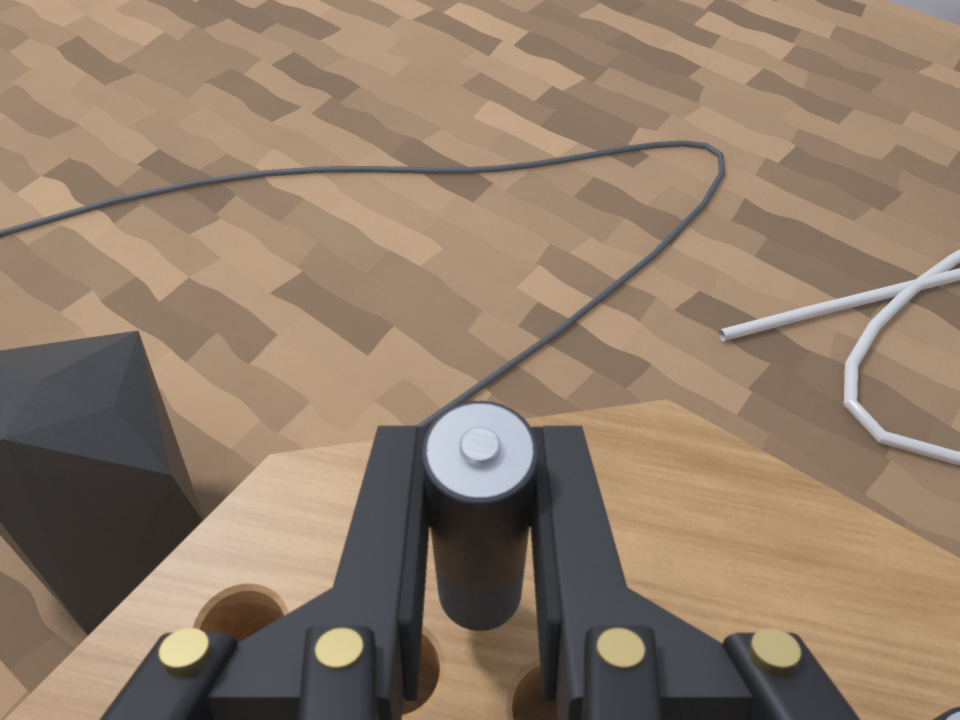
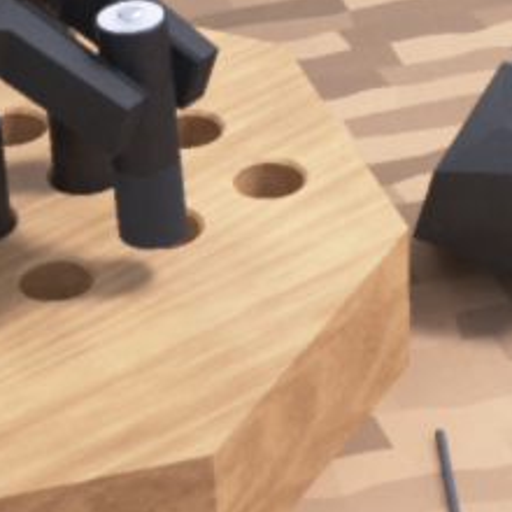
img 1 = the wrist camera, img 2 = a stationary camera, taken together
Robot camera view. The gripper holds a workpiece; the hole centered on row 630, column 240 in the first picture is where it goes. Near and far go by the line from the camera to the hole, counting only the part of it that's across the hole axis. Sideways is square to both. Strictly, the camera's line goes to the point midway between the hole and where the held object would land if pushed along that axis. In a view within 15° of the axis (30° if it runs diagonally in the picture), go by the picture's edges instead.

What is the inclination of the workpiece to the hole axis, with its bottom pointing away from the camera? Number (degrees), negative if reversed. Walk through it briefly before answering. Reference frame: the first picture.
If it were straight, the workpiece would be seen about 21° from end-on
It's seen about 19° from end-on
Its tail end leans 21 - 19 = 2° toward the camera, so its bottom points away from the camera
Answer: 2
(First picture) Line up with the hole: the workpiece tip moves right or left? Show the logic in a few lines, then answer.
Bottom at (480,589), hole at (240,630)
Gap along the axis ≈ 10.4 mm
Pushed straight in, it lands at (480,611)
Its miss has a component of 233.7 px right
Scale that way ≈ 5.74 px/mm
Offset = 233.7 / 5.74 = 40.7 mm
Answer: Left
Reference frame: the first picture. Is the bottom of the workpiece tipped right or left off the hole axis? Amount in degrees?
Right, 1 degree
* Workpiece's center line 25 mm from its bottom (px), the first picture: (480,531)
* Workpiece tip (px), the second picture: (153,232)
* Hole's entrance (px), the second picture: (268,177)
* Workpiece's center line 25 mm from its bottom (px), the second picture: (142,127)
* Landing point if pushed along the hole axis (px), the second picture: (156,273)
